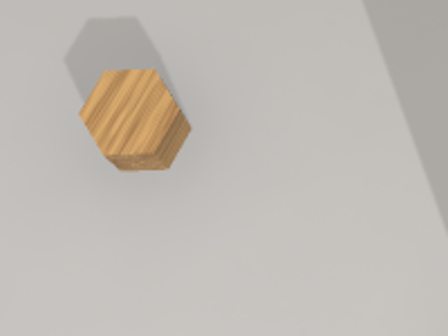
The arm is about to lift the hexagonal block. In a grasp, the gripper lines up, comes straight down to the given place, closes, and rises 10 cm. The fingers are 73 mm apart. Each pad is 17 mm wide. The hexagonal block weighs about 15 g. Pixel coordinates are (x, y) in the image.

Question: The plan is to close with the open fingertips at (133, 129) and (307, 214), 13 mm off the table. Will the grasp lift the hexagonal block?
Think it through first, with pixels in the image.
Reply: Way in: a finger hits the hexagonal block at (112, 138).
Answer: No.
